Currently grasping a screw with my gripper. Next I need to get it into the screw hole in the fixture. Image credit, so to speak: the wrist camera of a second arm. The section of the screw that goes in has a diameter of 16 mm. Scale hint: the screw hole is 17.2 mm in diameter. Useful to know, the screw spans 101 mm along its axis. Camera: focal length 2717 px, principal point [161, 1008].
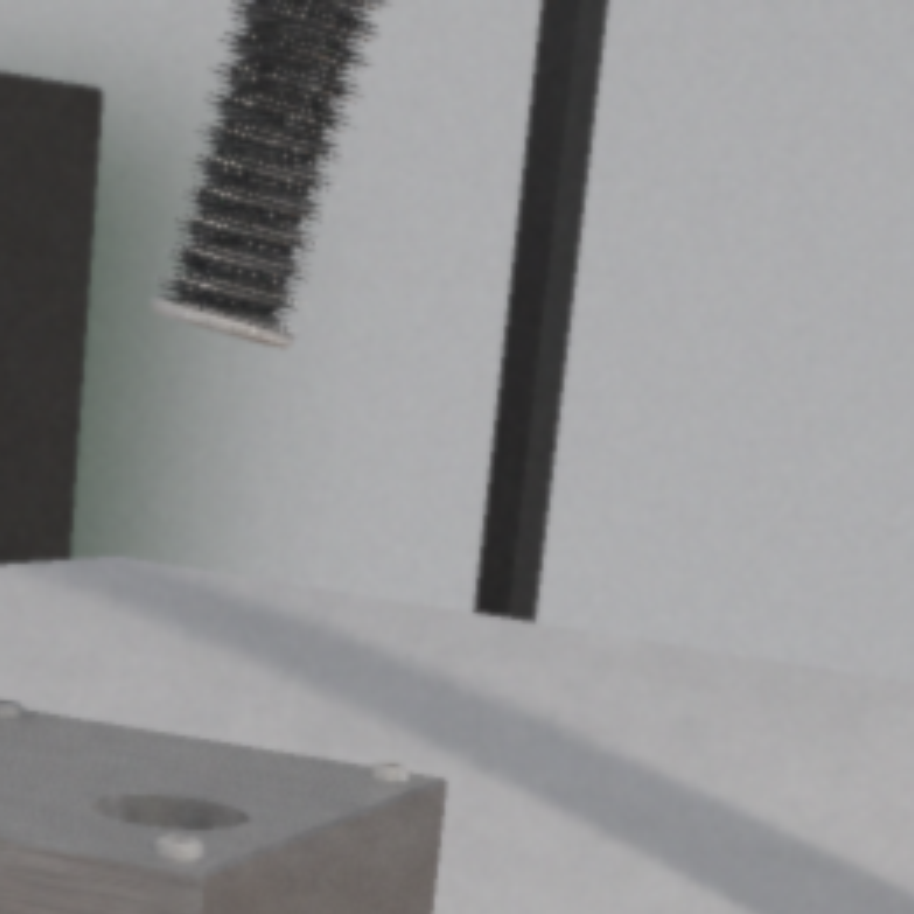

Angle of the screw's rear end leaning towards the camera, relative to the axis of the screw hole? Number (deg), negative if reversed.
1
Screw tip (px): [220, 329]
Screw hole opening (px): [169, 811]
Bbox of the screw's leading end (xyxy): [152, 309, 288, 348]
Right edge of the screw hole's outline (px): [249, 818]
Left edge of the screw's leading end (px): [152, 310]
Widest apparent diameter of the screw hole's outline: 159 px
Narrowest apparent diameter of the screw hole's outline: 32 px
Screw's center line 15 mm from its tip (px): [260, 180]
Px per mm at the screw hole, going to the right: 9.3
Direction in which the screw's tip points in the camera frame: [-0.26, 0.92, 0.29]
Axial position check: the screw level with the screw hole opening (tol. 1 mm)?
No
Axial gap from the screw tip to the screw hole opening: 50.7 mm
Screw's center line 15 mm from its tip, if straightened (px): [233, 176]
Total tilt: 11 degrees
